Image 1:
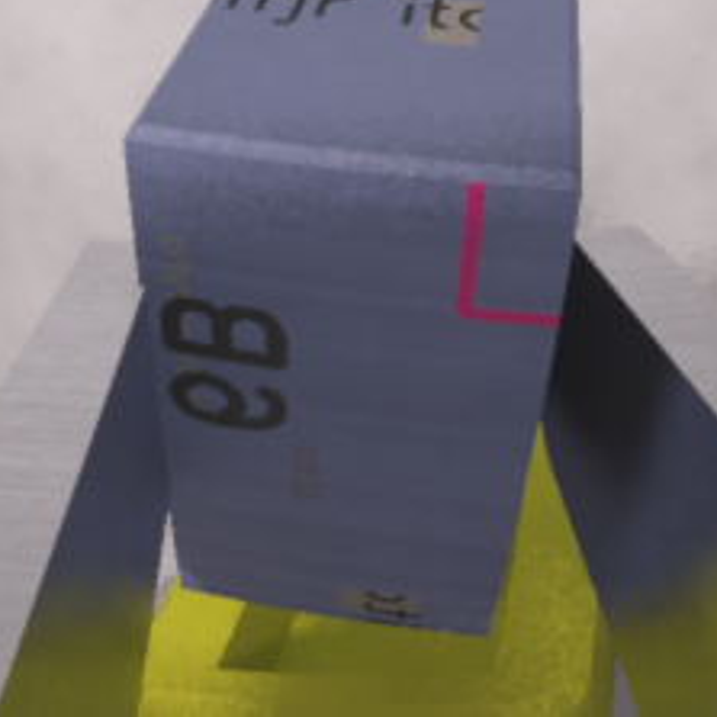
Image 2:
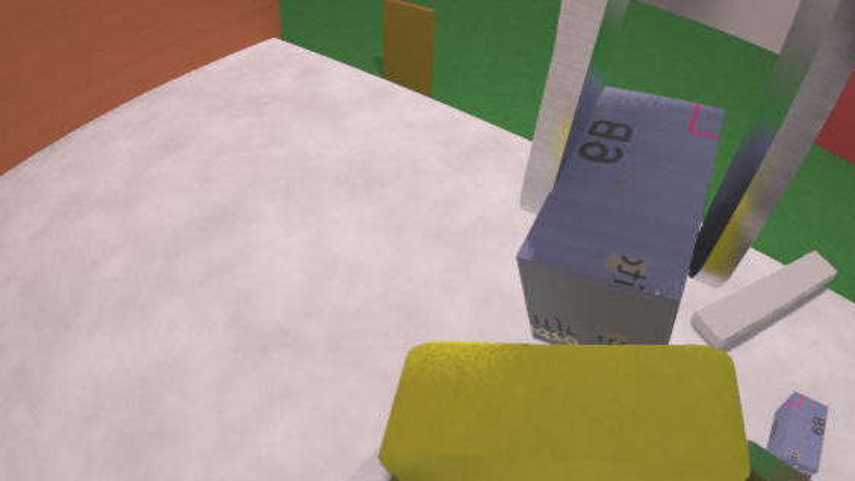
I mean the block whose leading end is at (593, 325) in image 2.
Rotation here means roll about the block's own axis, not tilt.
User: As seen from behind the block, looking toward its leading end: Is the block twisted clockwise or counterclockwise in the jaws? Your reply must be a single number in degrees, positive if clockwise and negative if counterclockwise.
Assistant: 13
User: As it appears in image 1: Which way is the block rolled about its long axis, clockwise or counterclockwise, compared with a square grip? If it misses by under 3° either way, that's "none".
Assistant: Clockwise
